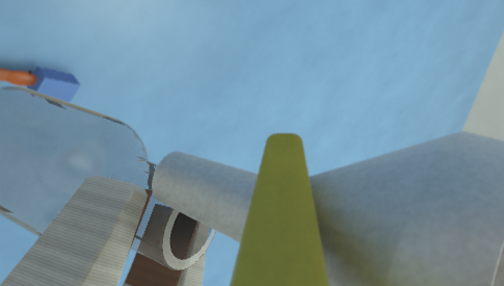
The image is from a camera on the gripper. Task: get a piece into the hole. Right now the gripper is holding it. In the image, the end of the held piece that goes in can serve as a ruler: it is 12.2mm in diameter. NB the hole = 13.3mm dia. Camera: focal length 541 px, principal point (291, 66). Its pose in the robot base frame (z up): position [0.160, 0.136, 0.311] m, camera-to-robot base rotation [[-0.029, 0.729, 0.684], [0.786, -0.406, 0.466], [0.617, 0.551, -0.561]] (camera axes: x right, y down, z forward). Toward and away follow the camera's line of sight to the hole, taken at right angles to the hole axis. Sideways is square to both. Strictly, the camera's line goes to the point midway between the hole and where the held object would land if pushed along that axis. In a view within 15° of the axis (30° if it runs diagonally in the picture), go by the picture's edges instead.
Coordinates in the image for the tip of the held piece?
(171, 176)
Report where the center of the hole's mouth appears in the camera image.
(193, 227)
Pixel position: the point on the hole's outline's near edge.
(175, 220)
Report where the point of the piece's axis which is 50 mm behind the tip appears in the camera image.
(432, 279)
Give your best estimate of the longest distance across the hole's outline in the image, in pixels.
69 px
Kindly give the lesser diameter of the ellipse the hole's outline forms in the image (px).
37 px
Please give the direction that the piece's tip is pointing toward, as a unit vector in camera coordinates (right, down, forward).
[-0.84, -0.18, 0.51]
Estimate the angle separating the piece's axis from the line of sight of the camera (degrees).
51°
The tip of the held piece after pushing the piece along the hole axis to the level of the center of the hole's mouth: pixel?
(170, 176)
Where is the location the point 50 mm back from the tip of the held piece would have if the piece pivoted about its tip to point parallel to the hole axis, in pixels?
(432, 279)
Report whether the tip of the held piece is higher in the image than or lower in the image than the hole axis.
Higher
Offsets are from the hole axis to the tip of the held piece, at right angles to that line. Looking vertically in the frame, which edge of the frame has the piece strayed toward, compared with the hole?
The top edge
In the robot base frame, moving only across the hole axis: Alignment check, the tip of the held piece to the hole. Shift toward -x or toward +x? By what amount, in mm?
+x, 14.7 mm
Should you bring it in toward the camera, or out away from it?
Out away from it
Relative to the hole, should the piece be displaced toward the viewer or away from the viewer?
Away from the viewer
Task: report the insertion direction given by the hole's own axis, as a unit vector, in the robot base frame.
[0.24, -0.35, -0.91]
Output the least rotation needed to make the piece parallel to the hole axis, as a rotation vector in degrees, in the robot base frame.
[0, 0, 0]
